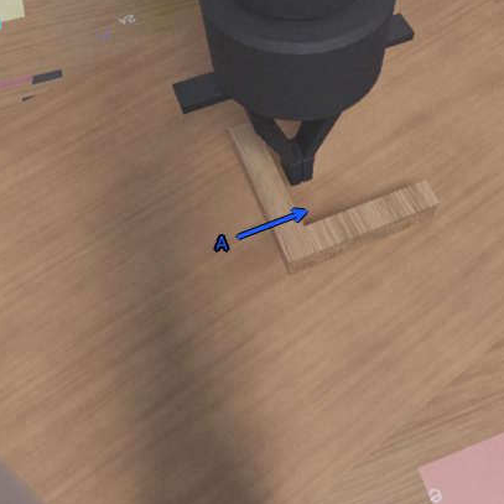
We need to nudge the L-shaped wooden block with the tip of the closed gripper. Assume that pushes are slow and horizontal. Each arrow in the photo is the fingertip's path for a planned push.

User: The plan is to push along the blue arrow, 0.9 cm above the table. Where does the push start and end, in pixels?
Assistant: From (238, 236) to (304, 211)

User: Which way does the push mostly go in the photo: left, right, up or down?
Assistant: right

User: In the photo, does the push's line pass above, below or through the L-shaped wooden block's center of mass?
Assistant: Through it

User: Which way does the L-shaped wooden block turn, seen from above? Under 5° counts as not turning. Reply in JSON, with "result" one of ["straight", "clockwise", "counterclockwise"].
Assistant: {"result": "straight"}
